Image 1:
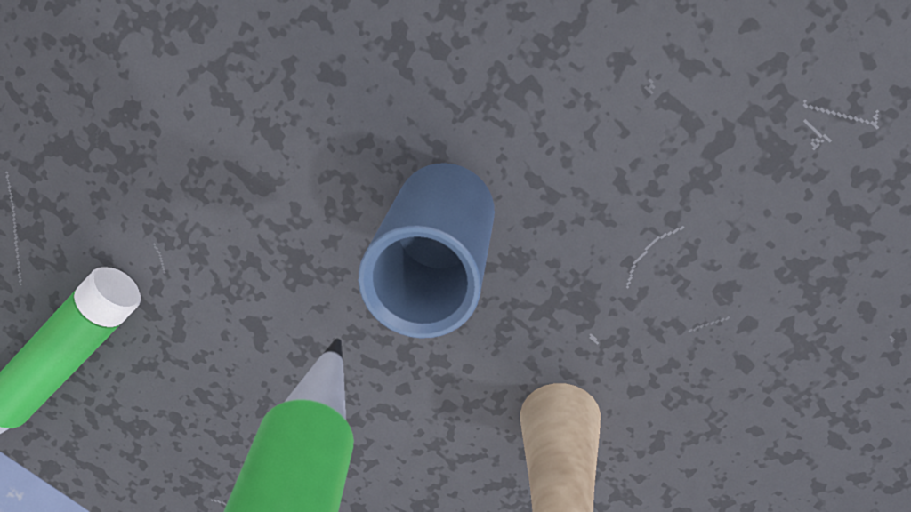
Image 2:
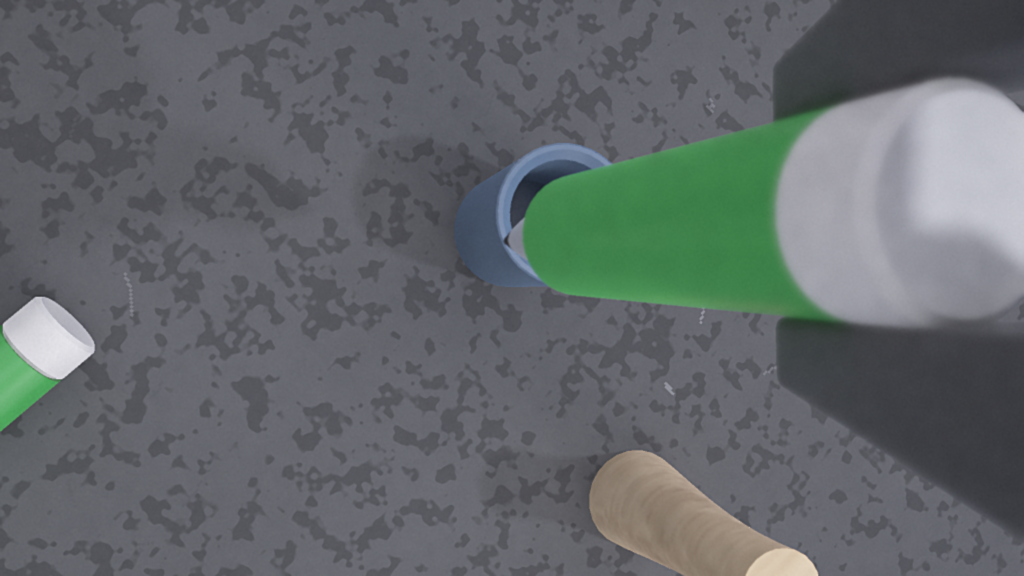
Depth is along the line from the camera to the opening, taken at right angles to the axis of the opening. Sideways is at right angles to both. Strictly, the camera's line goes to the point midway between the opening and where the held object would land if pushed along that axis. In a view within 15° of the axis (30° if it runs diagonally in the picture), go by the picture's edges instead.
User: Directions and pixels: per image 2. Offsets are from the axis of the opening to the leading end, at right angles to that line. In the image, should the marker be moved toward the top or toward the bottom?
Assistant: Top

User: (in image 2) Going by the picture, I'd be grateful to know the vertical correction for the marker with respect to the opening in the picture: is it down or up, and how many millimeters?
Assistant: Up, 7 mm

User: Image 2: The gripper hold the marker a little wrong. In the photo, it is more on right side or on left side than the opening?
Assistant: Left side

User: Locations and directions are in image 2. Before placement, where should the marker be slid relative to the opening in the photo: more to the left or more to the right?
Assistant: It should be slid more to the right.

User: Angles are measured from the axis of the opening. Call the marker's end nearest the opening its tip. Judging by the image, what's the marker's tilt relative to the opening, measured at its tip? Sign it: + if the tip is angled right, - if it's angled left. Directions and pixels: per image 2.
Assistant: -5°

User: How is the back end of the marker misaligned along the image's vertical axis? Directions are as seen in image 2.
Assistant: Tilted down

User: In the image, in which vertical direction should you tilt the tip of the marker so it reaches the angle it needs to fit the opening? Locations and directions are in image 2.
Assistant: Down
